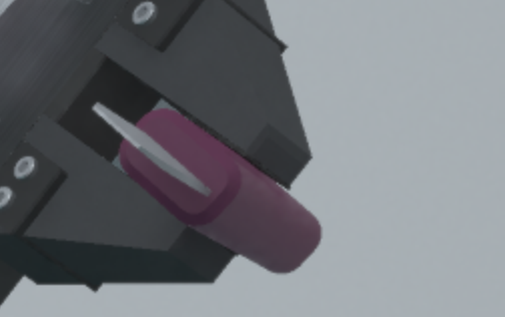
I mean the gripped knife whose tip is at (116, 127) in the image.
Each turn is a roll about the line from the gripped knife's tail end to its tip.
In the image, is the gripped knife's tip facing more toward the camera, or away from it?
toward
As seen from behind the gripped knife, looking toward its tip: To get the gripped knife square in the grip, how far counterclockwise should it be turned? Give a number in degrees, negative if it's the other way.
-5
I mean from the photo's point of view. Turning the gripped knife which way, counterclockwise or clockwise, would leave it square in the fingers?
counterclockwise
